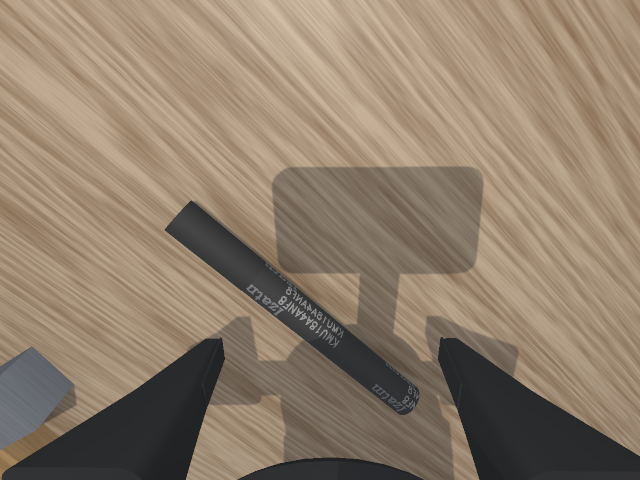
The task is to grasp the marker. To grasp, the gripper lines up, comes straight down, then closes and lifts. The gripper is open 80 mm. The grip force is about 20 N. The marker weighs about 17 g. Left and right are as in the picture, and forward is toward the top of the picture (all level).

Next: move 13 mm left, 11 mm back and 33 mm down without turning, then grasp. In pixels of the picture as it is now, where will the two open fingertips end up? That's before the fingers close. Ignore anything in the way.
[216, 320] and [388, 319]

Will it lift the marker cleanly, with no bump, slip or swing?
Yes

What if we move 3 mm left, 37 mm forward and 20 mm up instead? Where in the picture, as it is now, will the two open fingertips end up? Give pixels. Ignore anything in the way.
[182, 288] and [461, 287]
